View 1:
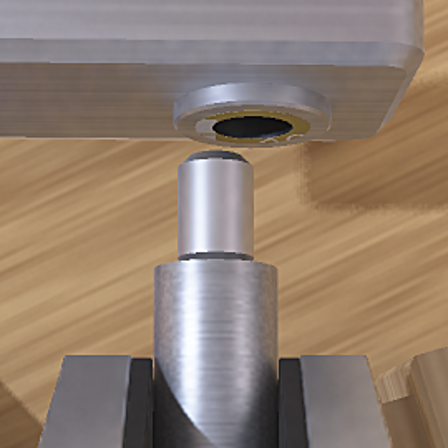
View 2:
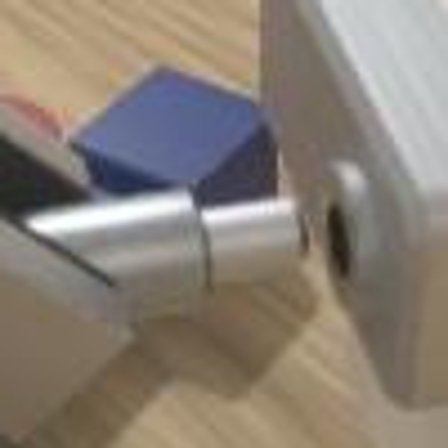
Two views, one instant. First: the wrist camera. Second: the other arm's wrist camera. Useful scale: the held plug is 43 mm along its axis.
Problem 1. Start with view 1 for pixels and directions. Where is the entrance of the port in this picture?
(252, 127)
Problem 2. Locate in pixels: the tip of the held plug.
(215, 157)
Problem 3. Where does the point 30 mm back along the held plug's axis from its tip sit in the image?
(215, 401)
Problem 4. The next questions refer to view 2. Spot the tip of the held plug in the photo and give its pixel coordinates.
(302, 232)
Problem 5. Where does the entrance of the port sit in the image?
(338, 241)
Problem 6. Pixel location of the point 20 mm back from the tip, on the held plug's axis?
(145, 256)
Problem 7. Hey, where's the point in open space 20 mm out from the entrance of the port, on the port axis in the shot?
(179, 265)
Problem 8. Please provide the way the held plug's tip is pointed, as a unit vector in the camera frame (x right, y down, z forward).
[0.96, -0.16, 0.25]
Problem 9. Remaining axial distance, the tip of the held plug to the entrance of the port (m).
0.0033 m
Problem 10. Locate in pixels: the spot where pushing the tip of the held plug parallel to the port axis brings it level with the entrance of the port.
(328, 228)
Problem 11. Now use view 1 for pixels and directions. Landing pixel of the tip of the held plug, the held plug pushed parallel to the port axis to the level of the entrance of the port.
(215, 130)
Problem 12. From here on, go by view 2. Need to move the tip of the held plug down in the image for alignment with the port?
yes
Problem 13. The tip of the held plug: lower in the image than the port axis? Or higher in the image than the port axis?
higher
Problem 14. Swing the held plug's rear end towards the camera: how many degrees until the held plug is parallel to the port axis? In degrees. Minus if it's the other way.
0
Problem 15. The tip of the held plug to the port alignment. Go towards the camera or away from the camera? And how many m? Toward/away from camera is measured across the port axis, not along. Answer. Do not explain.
towards, 0.0044 m
